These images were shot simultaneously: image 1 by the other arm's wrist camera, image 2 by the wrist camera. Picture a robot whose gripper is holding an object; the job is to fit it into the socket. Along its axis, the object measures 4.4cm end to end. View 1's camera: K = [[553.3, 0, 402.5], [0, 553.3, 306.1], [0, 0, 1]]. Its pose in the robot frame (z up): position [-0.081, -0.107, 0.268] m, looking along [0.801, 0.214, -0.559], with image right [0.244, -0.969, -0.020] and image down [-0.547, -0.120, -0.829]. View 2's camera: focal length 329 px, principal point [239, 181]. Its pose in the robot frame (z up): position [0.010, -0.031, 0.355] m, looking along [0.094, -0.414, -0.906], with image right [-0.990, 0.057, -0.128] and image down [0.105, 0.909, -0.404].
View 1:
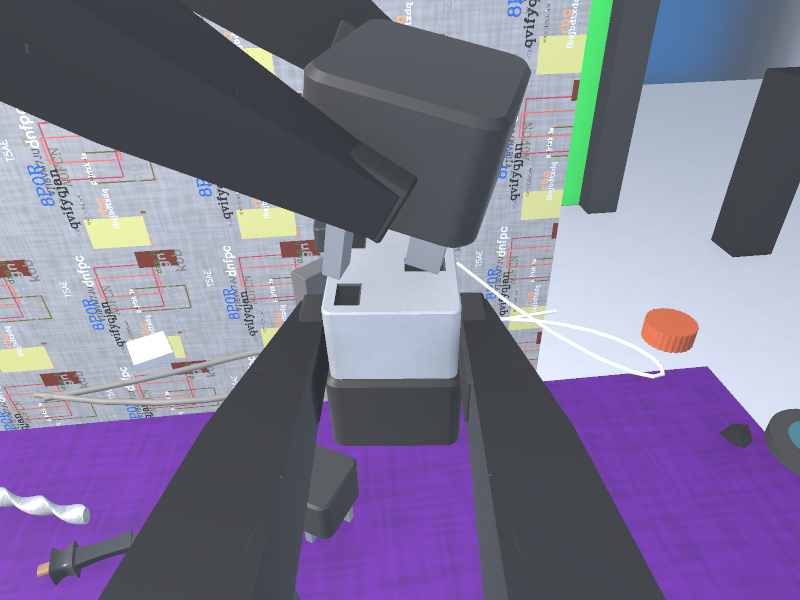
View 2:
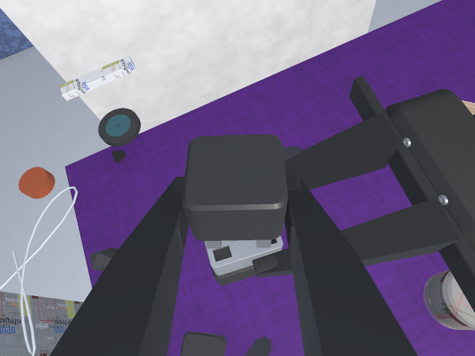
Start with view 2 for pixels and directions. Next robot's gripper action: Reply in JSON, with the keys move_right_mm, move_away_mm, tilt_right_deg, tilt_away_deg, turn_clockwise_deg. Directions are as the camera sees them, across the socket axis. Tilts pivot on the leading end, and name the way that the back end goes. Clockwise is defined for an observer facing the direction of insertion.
{"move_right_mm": 0.0, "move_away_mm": 0.0, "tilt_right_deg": -2, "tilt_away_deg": -11, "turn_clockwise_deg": -16}
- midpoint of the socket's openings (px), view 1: [392, 264]
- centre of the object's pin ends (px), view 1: [392, 255]
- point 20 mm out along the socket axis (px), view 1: [389, 186]
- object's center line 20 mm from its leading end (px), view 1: [406, 179]
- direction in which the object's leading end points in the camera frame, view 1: [-0.16, 0.72, 0.67]
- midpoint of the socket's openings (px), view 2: [239, 227]
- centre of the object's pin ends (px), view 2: [238, 226]
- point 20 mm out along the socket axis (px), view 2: [237, 213]
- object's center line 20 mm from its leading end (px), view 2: [237, 202]
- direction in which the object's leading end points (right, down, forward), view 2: [0.03, 0.60, 0.80]
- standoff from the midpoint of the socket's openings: 2.5 mm
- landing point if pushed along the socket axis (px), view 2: [239, 227]
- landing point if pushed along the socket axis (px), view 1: [392, 264]

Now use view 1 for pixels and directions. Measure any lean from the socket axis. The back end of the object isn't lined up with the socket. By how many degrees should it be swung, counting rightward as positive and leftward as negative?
-10.2°

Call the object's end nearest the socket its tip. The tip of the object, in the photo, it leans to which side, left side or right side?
left

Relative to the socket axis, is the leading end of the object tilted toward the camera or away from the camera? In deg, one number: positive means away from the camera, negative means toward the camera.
+4.1
